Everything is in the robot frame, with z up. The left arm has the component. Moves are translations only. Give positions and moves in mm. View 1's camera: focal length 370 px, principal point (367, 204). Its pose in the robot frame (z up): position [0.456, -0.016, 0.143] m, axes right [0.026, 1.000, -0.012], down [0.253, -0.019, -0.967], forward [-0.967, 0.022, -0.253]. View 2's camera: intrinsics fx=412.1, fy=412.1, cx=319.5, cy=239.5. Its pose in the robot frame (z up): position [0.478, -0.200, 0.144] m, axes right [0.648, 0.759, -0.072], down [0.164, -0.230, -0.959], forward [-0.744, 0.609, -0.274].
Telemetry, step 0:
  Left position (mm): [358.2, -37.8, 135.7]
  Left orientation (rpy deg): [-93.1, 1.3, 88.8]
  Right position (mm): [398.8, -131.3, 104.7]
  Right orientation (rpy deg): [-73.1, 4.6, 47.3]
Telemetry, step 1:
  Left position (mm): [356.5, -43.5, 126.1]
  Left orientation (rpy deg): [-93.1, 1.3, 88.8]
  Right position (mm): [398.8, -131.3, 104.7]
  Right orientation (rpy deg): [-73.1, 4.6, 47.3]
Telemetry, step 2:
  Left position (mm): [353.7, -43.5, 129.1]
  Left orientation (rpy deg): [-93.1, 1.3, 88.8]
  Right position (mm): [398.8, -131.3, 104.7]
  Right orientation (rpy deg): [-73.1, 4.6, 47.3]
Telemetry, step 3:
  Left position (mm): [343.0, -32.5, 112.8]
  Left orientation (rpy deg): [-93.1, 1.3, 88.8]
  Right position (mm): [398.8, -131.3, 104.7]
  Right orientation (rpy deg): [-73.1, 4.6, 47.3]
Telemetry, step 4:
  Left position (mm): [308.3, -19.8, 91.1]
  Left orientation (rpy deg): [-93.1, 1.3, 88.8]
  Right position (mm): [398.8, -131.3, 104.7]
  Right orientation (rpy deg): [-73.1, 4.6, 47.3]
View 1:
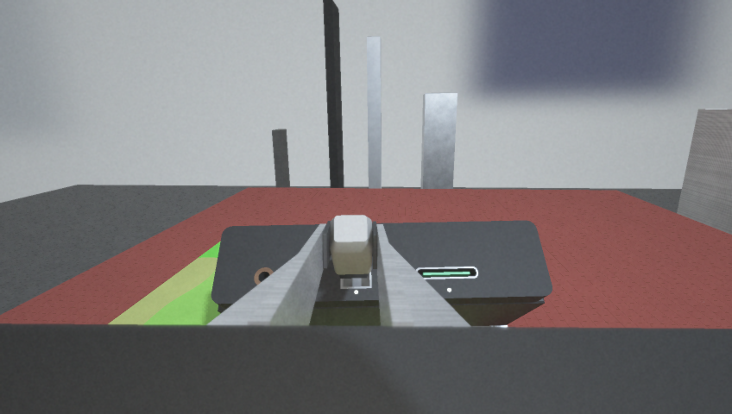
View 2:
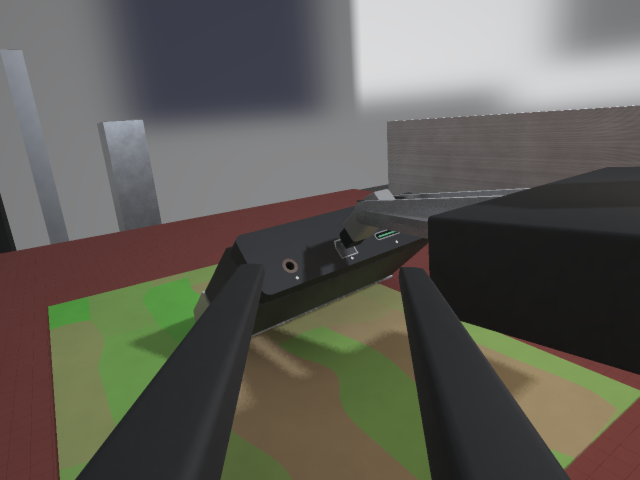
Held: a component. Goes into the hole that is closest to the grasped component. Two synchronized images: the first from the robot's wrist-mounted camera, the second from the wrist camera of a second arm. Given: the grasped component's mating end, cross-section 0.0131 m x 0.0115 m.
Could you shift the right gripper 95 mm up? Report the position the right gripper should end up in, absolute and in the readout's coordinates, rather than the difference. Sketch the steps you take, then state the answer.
Now at [398.8, -131.3, 104.7]
Move by [0.0, 0.0, 95.0]
x: 398.8 + 0.0 = 398.8
y: -131.3 + 0.0 = -131.3
z: 104.7 + 95.0 = 199.7
So: [398.8, -131.3, 199.7]

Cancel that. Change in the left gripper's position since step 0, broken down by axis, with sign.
[-49.9, 18.0, -44.6]

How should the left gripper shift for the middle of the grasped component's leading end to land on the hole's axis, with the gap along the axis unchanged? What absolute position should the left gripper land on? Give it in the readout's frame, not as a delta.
[309.3, -18.8, 90.0]
